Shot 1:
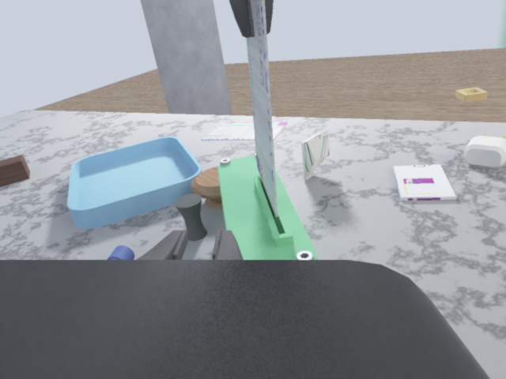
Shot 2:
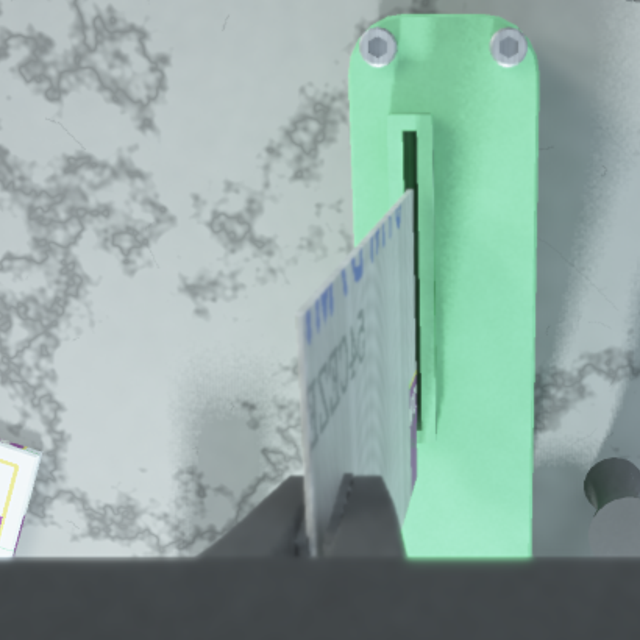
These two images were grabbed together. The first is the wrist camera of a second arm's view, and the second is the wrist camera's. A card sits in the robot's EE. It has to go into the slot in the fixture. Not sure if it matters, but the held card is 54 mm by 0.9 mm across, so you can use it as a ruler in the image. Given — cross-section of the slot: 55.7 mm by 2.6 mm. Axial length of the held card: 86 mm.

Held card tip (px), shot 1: (266, 189)
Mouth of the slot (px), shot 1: (270, 201)
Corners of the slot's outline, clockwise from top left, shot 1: (258, 177), (263, 176), (285, 233), (279, 234)
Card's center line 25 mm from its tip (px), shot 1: (262, 141)
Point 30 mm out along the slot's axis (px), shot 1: (261, 142)
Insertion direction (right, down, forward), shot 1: [0.14, 0.88, 0.46]
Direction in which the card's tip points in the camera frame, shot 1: [0.08, 0.89, 0.45]
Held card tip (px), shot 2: (412, 338)
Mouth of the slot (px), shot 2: (412, 286)
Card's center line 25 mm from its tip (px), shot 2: (393, 381)
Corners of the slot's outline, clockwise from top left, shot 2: (402, 129), (417, 129), (422, 430), (408, 430)
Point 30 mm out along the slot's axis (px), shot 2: (401, 331)
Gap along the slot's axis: 2.0 mm
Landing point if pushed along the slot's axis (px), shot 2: (413, 335)
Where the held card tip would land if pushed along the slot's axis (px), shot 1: (266, 193)

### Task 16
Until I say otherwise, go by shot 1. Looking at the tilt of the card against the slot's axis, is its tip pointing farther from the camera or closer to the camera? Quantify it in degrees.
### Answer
0.5° closer

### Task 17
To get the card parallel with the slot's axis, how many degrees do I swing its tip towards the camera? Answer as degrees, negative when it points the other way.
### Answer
-0.5

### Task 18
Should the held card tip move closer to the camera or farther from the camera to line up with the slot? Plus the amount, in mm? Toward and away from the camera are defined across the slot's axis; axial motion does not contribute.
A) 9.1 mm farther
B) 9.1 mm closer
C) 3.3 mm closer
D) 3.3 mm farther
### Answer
B

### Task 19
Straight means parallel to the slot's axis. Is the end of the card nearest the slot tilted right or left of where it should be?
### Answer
left

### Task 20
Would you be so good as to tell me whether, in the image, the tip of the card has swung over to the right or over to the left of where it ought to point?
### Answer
It has swung 3.5° over to the left.
